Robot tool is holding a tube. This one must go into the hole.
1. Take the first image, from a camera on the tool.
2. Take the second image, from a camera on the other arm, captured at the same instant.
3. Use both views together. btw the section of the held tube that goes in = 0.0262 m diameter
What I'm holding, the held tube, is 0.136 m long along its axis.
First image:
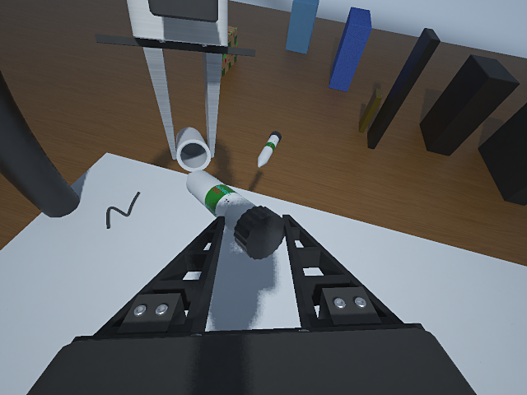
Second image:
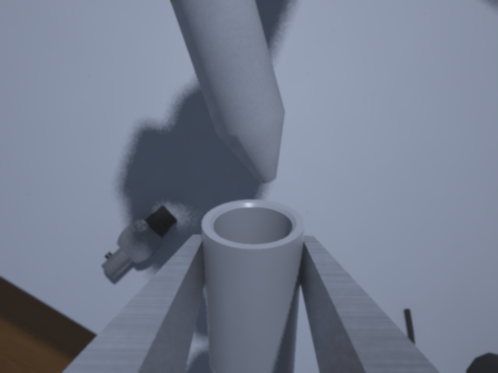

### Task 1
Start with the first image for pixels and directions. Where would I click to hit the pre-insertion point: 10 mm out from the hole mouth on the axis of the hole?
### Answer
(194, 158)
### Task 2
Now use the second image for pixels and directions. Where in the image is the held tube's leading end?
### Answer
(268, 179)
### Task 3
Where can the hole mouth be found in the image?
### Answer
(253, 221)
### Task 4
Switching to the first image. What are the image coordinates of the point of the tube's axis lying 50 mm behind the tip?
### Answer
(210, 191)
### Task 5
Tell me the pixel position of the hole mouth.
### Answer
(194, 156)
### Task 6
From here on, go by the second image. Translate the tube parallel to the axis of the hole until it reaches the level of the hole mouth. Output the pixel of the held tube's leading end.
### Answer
(267, 198)
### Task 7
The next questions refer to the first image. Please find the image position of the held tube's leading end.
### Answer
(190, 175)
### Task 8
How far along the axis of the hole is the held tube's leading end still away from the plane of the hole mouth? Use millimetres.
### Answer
8.0 mm
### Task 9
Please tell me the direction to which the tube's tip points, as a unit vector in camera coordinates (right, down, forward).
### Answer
[-0.59, -0.36, 0.72]
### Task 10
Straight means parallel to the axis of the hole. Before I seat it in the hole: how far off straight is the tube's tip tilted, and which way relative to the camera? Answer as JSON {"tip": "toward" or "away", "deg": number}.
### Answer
{"tip": "toward", "deg": 3}
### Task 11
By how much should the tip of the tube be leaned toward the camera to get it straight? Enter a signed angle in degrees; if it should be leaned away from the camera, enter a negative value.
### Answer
-3°
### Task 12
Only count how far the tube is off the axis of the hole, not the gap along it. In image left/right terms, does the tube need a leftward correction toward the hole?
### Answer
No
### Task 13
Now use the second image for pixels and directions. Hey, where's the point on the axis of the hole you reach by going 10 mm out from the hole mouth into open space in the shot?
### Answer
(253, 194)
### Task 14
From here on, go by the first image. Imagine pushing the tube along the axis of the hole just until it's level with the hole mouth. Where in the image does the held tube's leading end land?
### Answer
(190, 173)
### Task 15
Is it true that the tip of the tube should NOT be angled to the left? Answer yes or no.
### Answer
yes
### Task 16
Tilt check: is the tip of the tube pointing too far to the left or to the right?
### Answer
left
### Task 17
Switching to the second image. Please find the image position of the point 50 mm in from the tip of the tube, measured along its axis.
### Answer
(227, 48)
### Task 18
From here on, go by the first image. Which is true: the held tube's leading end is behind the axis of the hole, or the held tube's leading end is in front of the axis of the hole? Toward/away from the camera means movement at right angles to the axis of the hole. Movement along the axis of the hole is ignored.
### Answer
behind
